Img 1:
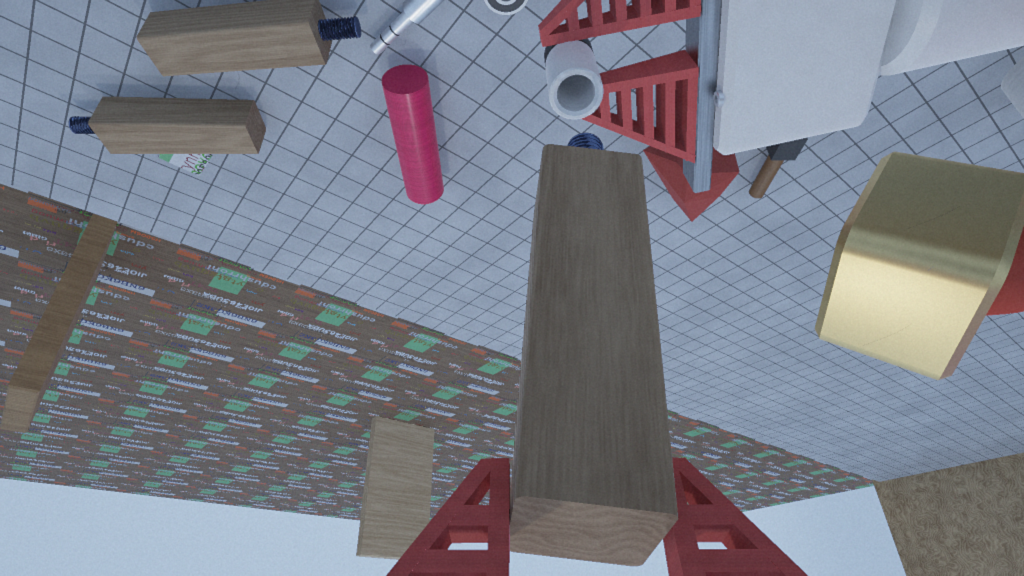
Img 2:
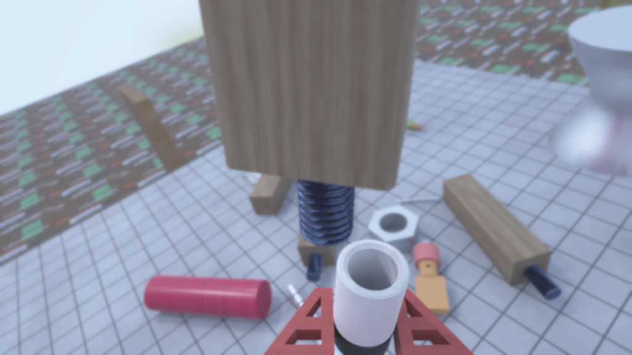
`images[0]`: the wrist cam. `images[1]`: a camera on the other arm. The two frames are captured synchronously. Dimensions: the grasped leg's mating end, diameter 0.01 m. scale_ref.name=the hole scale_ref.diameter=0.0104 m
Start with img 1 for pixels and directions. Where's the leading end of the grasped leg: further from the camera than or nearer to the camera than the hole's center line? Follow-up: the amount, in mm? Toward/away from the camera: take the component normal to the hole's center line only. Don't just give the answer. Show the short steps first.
Img 1: leading end at x=584, y=147, hole at x=576, y=94
Img 2: leading end at x=326, y=229, hole at x=373, y=265
Let g be the gap along the axis, d the offset away from img 1's camera, and s the offset to the right in img 1
s ≈ -0.4 mm
In img 1 it looks 13.7 mm out along the axis: 0.44 g + 0.9 d = 13.7
In img 2 it looks 4.6 mm out along the axis: 0.62 g - 0.25 d - 0.75 s = 4.6
Solving: g = 10.9 mm, d = 9.9 mm
Answer: Further, 9.9 mm
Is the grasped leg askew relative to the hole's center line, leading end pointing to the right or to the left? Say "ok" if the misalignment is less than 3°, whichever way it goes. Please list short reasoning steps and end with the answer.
Leading end at x=584, y=147
50 mm back along its center line: x=584, y=281
If it were straight, that would be at x=609, y=273
The difference has a component of 25.8 px to the left
At about 4.89 px/mm, that's 25.8 / 4.89 = 5.3 mm
Its tail end leans asin(5.3 / 50) = 6° that way, so its leading end points to the right
Answer: Right
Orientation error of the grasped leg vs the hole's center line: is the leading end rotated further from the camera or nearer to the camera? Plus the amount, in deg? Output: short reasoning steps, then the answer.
If it were straight, the grasped leg would be seen about 31° from end-on
It's seen about 33° from end-on
Its tail end leans 33 - 31 = 2° further from the camera, so its leading end points nearer to the camera
Answer: Nearer, 2°
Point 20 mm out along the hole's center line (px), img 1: x=583, y=131
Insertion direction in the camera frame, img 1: [-0.01, -0.69, 0.72]
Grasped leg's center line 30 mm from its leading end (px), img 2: x=325, y=64
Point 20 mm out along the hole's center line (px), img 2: x=386, y=192
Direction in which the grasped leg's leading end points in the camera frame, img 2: [0.02, 0.84, 0.54]
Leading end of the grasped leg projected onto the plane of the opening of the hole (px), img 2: x=324, y=266
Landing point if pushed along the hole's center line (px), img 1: x=581, y=127
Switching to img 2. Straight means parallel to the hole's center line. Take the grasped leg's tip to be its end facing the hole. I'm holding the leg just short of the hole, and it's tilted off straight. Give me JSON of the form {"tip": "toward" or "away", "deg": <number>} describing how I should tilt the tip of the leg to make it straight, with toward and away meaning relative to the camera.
{"tip": "away", "deg": 6}
